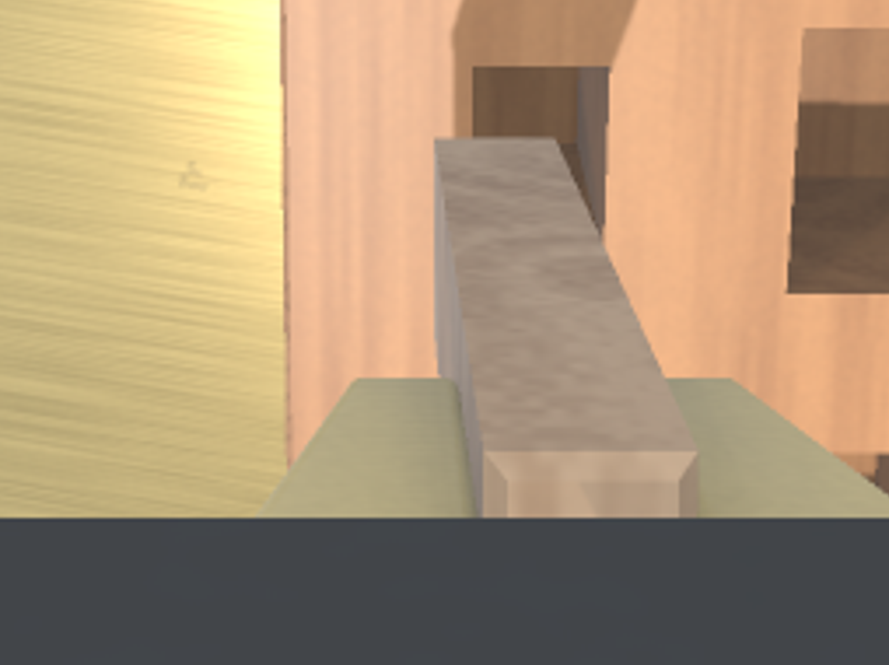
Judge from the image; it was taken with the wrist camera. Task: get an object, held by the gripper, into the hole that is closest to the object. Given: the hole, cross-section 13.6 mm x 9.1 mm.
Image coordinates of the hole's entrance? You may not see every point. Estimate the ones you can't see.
[539, 162]

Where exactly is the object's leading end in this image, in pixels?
[492, 230]

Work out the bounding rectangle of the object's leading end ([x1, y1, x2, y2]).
[445, 148, 540, 312]

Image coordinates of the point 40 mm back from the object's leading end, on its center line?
[546, 444]

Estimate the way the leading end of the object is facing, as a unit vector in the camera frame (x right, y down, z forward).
[0.00, -0.13, 0.99]

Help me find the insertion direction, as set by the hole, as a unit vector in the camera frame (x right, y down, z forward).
[0.01, -0.29, 0.96]

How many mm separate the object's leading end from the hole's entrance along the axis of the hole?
11.2 mm

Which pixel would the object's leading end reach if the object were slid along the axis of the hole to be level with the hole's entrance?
[485, 164]

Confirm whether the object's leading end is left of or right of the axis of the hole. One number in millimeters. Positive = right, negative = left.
-3.6

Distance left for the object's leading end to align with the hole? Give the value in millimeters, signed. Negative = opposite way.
-3.6

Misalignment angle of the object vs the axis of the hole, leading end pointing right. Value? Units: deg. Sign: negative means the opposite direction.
-2.0

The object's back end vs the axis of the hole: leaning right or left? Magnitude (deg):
right, 2.0 degrees

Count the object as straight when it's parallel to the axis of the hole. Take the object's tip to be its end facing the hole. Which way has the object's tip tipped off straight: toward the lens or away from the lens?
Away from the lens, by 9.5°.

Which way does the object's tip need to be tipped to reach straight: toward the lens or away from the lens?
Toward the lens, by 9.5°.
